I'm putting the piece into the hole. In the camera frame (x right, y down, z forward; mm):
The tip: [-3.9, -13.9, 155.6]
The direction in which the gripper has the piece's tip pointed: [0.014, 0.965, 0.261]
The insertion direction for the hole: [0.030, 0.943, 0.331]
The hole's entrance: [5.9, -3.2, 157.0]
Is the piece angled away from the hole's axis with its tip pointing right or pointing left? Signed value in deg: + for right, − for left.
-1
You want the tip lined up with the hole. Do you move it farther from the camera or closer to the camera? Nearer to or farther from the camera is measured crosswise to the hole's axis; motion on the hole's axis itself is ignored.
closer
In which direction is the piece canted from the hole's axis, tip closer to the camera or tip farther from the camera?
closer
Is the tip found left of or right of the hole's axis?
left
